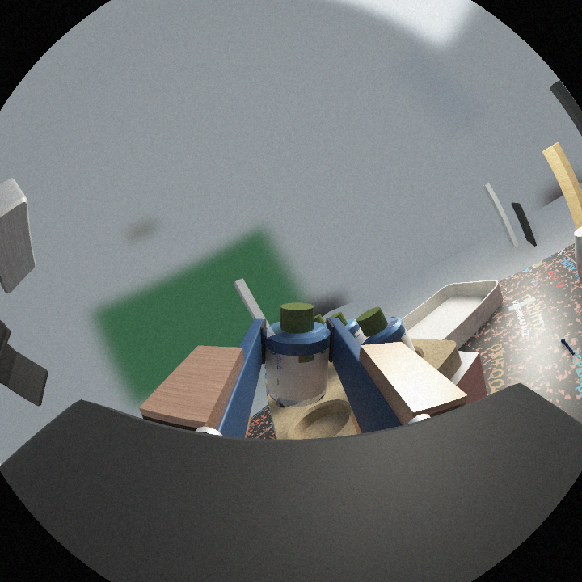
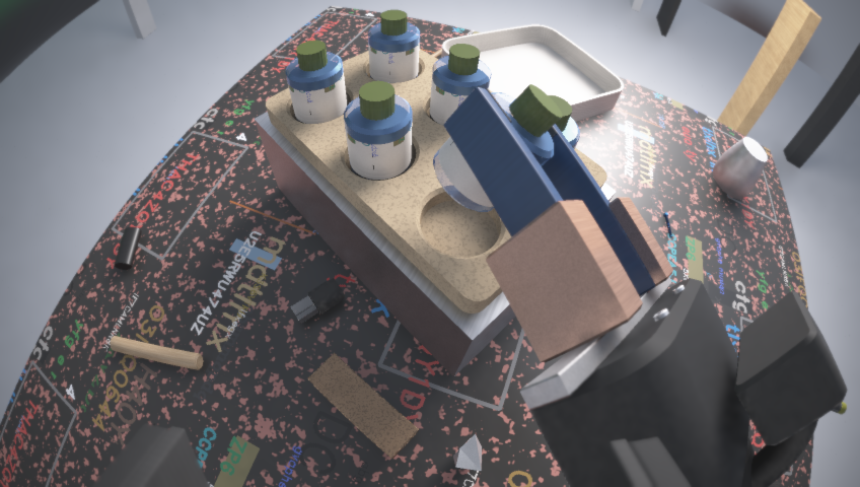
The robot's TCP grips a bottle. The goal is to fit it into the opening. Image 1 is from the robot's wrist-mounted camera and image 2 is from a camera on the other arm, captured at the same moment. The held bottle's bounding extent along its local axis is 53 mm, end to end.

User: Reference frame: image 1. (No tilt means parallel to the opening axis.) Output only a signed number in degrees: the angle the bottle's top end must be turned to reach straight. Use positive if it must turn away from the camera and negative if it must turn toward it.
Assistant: 18
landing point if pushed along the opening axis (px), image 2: [457, 215]
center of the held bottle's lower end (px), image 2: [463, 182]
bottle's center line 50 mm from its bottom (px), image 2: [541, 105]
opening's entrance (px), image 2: [461, 219]

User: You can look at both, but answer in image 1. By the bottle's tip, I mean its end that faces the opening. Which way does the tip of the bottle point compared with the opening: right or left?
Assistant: Left
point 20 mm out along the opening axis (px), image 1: [302, 399]

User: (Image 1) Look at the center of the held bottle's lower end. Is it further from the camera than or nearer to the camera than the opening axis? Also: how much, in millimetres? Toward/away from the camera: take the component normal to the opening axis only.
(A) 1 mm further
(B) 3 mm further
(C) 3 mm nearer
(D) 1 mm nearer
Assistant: B
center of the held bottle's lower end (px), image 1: [296, 390]
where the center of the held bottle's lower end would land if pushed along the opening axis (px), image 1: [316, 420]
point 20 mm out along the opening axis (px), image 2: [466, 194]
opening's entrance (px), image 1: [318, 422]

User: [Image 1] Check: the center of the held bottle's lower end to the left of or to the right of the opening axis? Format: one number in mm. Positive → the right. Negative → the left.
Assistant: 0
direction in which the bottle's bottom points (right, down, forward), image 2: [-0.56, 0.52, 0.65]
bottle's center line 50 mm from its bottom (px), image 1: [297, 311]

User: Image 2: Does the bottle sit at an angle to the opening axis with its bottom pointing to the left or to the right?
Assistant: left

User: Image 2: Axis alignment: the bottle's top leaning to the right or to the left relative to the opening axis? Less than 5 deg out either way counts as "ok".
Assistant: right
